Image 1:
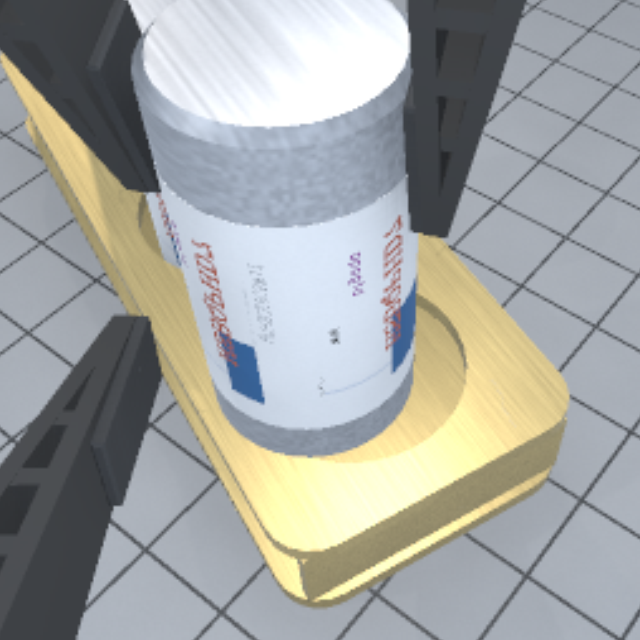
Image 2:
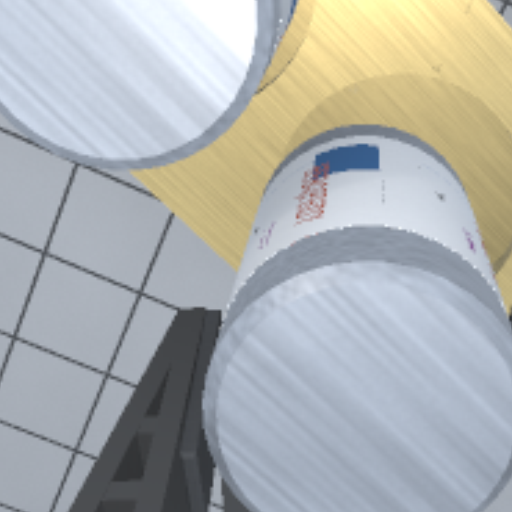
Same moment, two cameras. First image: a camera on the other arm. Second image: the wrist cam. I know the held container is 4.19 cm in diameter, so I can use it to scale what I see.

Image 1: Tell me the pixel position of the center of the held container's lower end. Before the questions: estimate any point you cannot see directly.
[314, 376]

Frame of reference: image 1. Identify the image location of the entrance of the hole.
[352, 363]

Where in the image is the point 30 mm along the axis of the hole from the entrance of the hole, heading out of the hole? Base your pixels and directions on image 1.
[347, 268]

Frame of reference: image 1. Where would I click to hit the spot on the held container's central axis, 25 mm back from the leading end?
[306, 299]

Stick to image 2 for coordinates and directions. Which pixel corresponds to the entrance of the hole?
[400, 202]

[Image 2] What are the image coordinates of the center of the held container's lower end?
[364, 228]

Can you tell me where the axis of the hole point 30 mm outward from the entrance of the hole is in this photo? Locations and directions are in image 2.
[406, 252]

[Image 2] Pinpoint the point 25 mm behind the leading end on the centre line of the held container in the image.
[364, 271]

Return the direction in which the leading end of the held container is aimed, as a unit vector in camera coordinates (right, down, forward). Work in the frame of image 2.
[0.01, -0.41, 0.91]

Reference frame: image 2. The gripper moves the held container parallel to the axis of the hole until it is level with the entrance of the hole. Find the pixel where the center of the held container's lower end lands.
[364, 228]

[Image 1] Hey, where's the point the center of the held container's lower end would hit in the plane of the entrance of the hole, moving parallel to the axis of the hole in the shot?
[314, 377]

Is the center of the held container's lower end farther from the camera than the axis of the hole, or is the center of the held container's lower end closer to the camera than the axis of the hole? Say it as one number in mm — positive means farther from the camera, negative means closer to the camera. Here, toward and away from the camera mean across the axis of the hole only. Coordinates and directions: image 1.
-2.7

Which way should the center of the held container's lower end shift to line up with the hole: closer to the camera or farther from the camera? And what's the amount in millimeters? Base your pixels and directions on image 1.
2.7 mm farther

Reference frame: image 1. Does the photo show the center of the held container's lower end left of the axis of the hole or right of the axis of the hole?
Left

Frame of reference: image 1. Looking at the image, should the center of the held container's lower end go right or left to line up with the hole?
Right
